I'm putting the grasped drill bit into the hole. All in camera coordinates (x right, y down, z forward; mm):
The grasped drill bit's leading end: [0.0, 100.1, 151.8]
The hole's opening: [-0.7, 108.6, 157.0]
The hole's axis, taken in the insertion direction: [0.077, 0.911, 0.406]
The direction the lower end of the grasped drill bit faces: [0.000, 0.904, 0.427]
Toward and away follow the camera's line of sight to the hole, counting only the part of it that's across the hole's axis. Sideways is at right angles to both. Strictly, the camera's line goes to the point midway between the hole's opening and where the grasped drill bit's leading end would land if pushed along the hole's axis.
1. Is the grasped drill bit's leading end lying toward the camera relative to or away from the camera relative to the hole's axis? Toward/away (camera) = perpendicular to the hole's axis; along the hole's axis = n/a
Toward
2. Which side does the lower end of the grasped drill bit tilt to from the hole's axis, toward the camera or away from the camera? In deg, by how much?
Away, 2°
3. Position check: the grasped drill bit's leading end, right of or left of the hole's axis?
Right
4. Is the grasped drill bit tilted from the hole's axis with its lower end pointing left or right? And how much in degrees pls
Left, 4°
